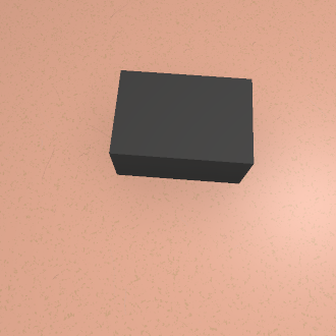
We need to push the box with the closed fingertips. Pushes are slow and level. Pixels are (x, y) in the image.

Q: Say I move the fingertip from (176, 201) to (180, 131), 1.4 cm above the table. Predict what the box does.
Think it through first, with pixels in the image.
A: In the image, it goes mostly up.
The center of mass is at (181, 128).
The push's line passes through the center of mass.
Pushing up, through the center of mass, slides it with almost no turn.
Answer: It slides along with almost no turn.
